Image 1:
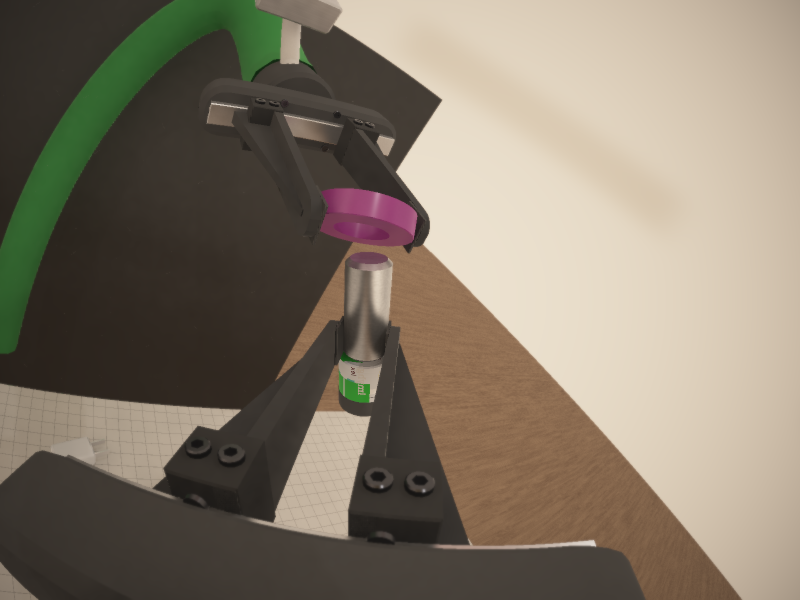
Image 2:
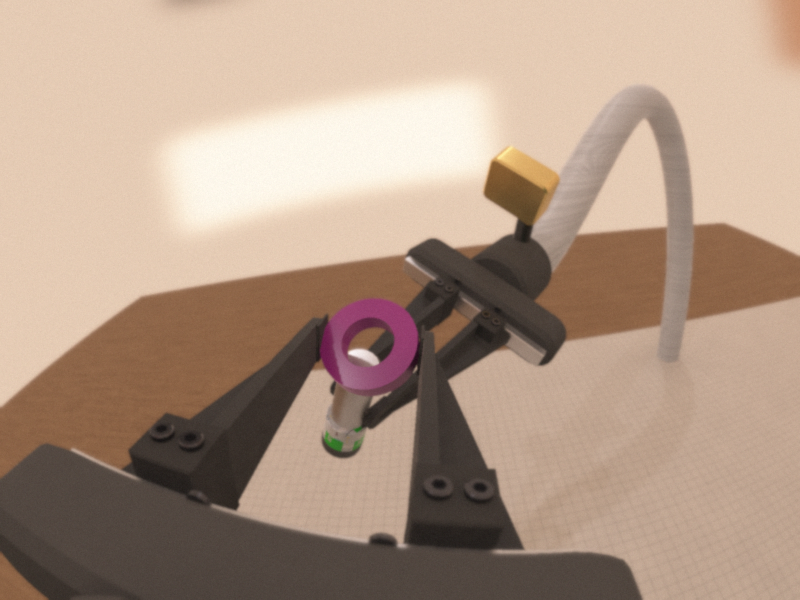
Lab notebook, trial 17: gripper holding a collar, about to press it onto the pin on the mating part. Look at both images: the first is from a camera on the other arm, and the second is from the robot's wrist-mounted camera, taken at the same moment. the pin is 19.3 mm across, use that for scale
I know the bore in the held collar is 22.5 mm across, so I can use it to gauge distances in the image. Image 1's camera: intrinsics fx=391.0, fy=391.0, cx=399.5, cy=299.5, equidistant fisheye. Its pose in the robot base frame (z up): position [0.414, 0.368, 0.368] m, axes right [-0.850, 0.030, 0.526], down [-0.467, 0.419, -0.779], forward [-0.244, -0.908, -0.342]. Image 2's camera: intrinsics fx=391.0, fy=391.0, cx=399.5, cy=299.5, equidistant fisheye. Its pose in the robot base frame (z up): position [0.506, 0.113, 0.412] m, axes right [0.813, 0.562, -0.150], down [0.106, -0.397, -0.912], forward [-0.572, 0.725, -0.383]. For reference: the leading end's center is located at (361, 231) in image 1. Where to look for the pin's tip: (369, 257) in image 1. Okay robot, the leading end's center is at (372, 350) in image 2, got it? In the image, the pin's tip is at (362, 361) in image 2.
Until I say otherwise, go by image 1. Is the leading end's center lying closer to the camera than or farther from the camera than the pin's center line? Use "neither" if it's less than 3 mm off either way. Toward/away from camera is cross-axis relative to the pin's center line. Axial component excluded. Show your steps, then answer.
Image 1: leading end at (361, 231), pin at (369, 257)
Image 2: leading end at (372, 350), pin at (362, 361)
Let g be the gap along the axis, d the offset away from image 1's camera, and s the offset to the right in image 1
s ≈ -3.6 mm
In image 1 it looks 10.1 mm out along the axis: 0.95 g + 0.32 d = 10.1
In image 2 it looks 5.7 mm out along the axis: 0.68 g - 0.66 d + 0.32 s = 5.7
Solving: g = 10.5 mm, d = 0.4 mm
=> neither

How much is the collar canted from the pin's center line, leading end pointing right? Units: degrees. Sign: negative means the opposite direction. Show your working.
Leading end at (361, 231)
10 mm back along its center line: (366, 207)
If it were straight, that would be at (362, 206)
The difference has a component of 3.4 px right
At about 2.55 px/mm, that's 3.4 / 2.55 = 1.3 mm
Its rear end leans asin(1.3 / 10) = 7° that way, so its leading end points left
=> -7

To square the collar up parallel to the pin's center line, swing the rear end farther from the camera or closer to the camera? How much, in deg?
30° closer
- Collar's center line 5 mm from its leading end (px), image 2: (370, 346)
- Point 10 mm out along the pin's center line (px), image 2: (366, 346)
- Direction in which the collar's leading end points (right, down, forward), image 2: [0.17, 0.51, 0.84]
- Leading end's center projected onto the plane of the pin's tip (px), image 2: (368, 366)
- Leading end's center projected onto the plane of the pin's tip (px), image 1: (360, 257)

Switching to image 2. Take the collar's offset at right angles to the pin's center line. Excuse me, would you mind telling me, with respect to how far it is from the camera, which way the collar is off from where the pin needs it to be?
Too near the camera
